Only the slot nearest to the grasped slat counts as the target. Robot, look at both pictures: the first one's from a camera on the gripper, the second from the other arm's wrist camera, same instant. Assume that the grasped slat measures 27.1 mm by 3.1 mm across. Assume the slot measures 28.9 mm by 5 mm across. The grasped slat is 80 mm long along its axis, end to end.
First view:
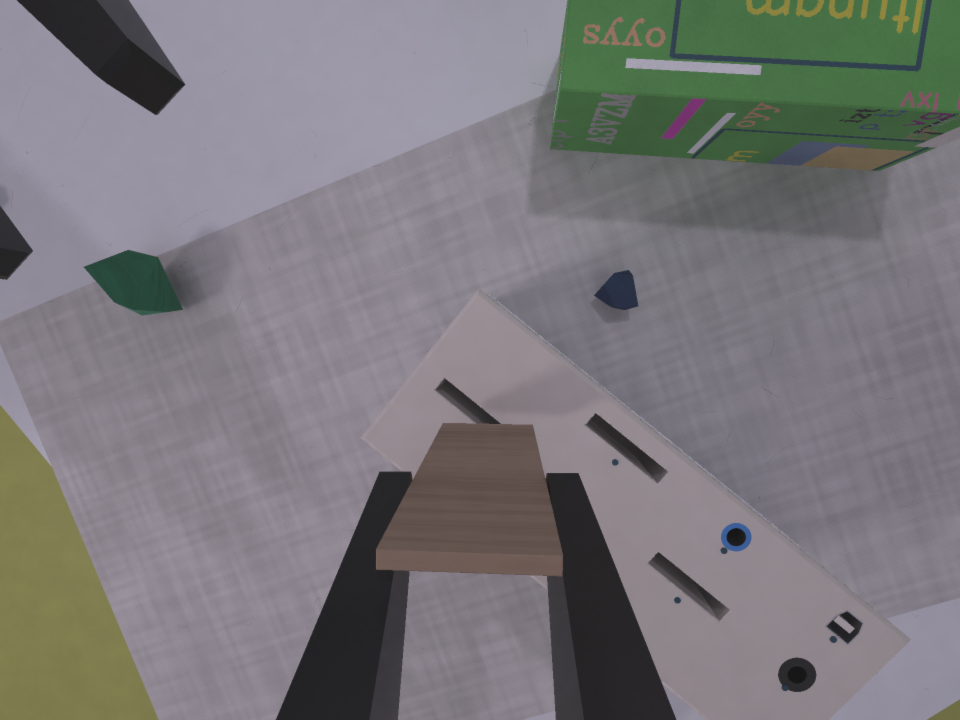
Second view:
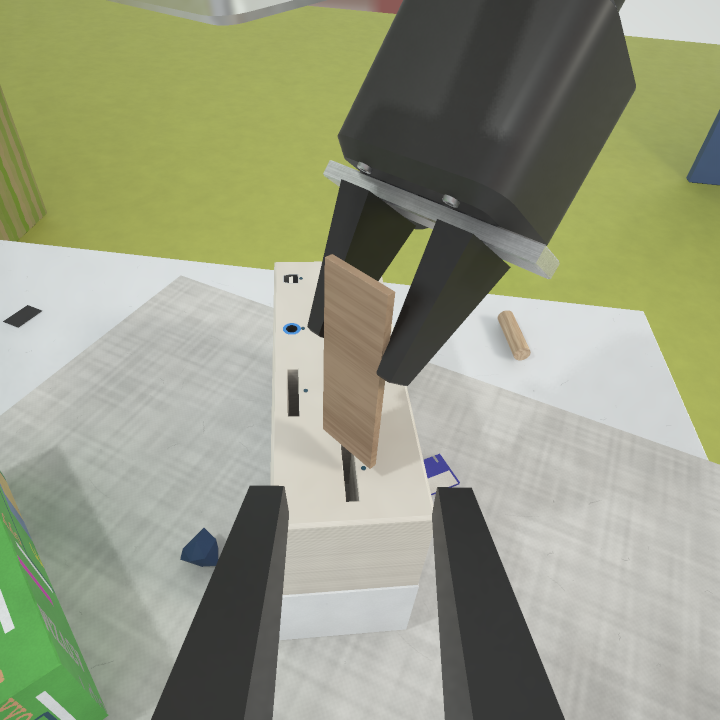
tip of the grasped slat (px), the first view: [487, 428]
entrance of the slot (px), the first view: [475, 413]
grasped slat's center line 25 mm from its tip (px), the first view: [484, 452]
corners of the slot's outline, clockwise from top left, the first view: [444, 378], [515, 436], [505, 447], [434, 390]
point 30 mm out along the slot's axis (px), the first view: [464, 435]
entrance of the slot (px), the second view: [349, 469]
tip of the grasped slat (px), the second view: [348, 446]
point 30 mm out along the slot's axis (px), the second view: [353, 419]
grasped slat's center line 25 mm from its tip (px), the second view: [351, 402]
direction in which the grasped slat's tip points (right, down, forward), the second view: [-0.05, 0.75, 0.66]
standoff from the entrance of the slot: 7.4 mm
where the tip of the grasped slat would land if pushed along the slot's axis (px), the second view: [347, 457]
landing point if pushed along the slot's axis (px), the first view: [489, 423]
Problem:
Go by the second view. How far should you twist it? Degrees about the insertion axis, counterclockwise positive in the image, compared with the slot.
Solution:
-38
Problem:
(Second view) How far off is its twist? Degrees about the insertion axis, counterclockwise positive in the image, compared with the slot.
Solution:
+38
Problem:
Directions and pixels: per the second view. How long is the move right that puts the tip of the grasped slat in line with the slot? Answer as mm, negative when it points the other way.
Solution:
+1.0
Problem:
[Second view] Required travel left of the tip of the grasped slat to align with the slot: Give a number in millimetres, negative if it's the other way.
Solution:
-1.0
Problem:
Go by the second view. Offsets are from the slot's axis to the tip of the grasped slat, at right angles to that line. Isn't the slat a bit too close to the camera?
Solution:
No
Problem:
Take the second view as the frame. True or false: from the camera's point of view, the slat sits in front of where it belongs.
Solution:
False
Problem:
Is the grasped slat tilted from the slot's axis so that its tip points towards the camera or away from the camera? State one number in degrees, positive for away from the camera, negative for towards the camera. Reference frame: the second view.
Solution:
-2
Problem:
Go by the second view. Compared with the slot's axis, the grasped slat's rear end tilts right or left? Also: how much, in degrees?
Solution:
0°
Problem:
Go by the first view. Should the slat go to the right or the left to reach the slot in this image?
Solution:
The left
